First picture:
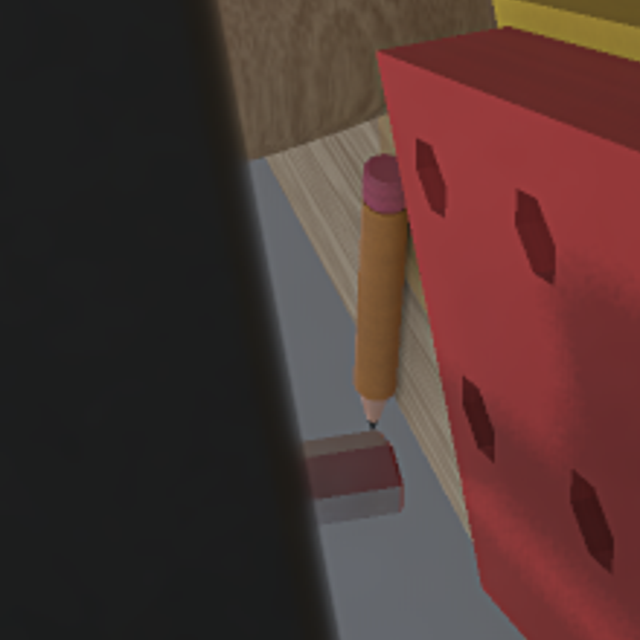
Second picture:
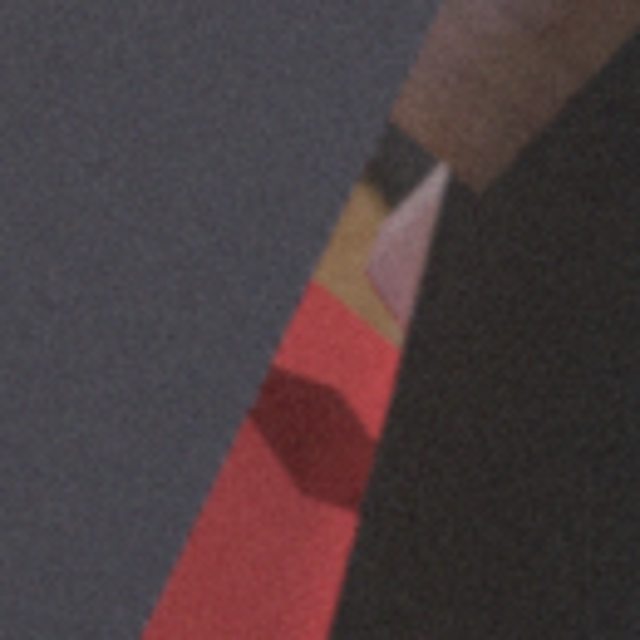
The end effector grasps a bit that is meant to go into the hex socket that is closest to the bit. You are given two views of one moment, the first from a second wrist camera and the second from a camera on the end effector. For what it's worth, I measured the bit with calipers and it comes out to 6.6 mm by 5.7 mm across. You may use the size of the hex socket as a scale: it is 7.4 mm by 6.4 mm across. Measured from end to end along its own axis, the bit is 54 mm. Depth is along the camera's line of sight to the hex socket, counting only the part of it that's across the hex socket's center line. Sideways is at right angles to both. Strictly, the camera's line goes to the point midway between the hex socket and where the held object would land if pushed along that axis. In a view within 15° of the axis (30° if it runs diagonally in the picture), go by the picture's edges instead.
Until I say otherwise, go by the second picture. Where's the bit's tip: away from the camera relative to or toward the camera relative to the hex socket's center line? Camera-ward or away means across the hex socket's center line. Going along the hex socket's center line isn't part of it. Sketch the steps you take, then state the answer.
The second picture: tip at [423, 304], hex socket at [320, 440]
The first picture: tip at [393, 469], hex socket at [478, 418]
Let g be the gap along the axis, d the offset away from the second picture's camera, and s the offset to the right in the second picture
s ≈ -0.7 mm
In the second picture it looks 5.8 mm out along the axis: 0.87 g + 0.5 d = 5.8
In the first picture it looks 2.7 mm across the axis (down is positive): -0.57 d - 0.82 s = 2.7
Solving: g = 8.8 mm, d = -3.7 mm
Final answer: toward
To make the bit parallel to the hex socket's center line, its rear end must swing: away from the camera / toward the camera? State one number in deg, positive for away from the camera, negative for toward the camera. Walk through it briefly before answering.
Tip at [423, 304]
10 mm back along its center line: [603, 118]
If it were straight, that would be at [599, 120]
The difference has a component of 3.9 px away from the camera
At about 11.63 px/mm, that's 3.9 / 11.63 = 0.3 mm
Its rear end leans asin(0.3 / 10) = 2° that way, so its tip points toward the camera
Final answer: -2
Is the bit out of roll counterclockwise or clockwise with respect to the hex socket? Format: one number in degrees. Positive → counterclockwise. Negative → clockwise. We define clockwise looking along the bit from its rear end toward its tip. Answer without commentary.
-1
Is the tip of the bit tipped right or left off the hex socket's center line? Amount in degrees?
0 deg
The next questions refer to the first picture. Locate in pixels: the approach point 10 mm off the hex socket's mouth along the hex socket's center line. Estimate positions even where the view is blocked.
[363, 440]
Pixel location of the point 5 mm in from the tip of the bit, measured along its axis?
[333, 479]
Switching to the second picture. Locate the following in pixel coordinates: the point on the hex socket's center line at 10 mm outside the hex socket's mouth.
[490, 263]
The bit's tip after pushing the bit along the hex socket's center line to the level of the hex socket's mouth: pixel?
[271, 463]
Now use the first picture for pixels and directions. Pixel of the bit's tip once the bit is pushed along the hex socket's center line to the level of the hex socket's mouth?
[497, 450]
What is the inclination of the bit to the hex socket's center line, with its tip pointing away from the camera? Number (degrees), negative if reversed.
-1
